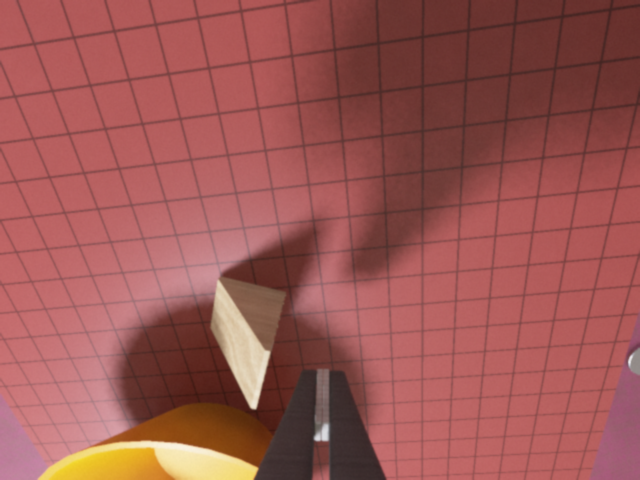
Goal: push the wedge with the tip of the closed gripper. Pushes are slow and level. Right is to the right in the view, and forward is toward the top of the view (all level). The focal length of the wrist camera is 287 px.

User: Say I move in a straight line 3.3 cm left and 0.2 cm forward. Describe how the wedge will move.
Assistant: It slides, and turns clockwise by about 30° (seen from above).

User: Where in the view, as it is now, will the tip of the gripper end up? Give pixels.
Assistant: [249, 371]

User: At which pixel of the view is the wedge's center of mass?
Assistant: [250, 329]

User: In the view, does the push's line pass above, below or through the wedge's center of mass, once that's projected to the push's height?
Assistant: Below it
